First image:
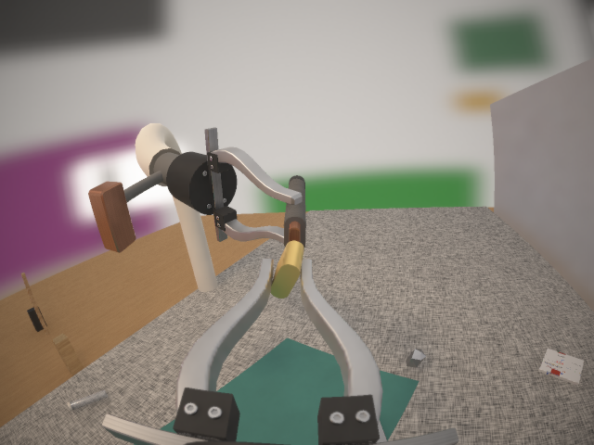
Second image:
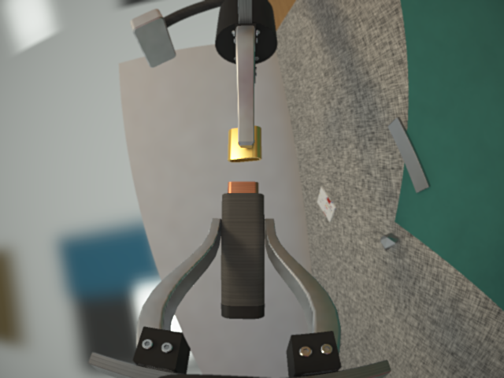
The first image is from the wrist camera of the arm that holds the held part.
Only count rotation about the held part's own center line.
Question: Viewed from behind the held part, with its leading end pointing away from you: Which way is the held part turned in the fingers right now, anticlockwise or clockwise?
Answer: clockwise
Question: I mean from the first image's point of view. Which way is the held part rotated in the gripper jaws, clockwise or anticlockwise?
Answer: clockwise
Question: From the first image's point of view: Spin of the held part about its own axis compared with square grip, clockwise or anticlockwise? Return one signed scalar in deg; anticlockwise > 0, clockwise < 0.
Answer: -22
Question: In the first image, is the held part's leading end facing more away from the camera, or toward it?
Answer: away
